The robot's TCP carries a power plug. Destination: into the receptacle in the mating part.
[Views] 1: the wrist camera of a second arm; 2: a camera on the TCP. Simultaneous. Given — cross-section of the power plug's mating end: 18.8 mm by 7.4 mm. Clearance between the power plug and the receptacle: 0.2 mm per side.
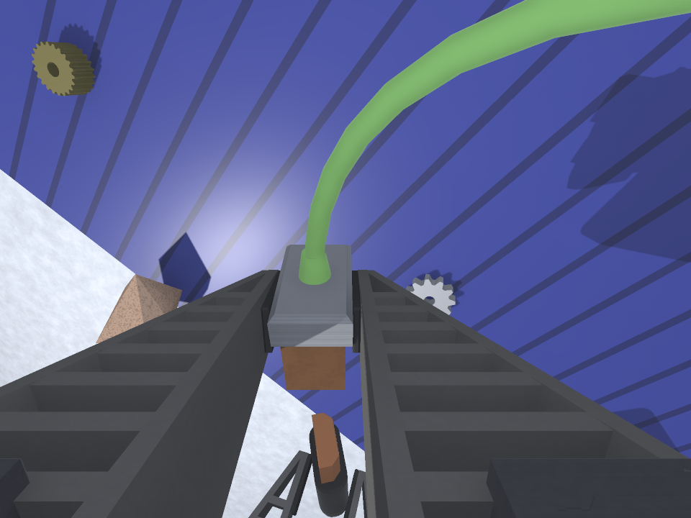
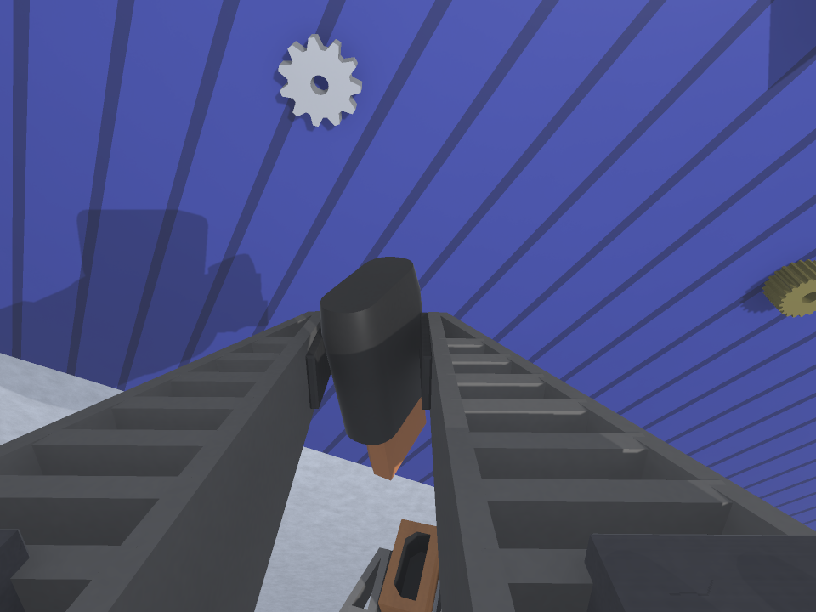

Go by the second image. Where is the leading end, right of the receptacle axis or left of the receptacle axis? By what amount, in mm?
Right, 2.5 mm
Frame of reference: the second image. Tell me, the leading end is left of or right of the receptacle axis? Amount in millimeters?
Right, 2.5 mm
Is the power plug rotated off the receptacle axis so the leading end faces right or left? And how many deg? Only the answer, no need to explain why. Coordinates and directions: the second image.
Left, 1°
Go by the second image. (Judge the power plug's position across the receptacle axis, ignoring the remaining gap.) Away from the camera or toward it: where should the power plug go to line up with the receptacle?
Toward it
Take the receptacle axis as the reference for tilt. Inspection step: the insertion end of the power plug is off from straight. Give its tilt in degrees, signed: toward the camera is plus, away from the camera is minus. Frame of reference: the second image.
5°
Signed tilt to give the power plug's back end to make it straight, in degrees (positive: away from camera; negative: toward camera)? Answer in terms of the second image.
-5°
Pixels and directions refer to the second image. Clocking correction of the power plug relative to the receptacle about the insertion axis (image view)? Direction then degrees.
CCW 12 deg
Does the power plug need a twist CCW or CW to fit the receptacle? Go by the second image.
It needs a 12° twist CCW.
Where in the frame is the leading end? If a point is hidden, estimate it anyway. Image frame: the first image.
(325, 437)
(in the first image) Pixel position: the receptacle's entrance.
(319, 348)
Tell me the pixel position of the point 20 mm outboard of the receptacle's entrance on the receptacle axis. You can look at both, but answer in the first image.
(322, 395)
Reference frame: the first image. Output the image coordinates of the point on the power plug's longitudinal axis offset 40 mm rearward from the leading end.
(330, 480)
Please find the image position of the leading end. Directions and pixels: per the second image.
(396, 445)
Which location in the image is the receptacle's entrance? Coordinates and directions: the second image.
(411, 562)
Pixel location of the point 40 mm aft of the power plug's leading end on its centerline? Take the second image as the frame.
(373, 306)
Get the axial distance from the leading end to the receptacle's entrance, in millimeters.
51.6 mm
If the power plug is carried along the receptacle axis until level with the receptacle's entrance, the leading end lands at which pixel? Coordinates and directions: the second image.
(416, 546)
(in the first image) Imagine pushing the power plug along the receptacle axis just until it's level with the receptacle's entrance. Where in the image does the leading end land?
(319, 334)
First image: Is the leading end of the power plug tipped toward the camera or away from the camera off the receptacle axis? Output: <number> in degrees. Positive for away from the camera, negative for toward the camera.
-5
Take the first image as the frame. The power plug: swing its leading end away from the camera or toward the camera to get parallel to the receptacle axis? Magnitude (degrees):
Away, 5°
